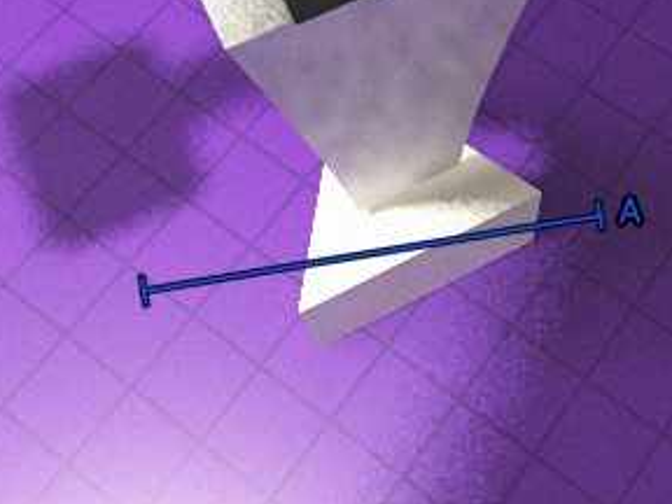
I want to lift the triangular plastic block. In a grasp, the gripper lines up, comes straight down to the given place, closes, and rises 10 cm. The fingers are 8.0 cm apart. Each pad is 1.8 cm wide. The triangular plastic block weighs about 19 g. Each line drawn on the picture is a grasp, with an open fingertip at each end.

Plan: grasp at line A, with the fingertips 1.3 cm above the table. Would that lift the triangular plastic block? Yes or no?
Yes
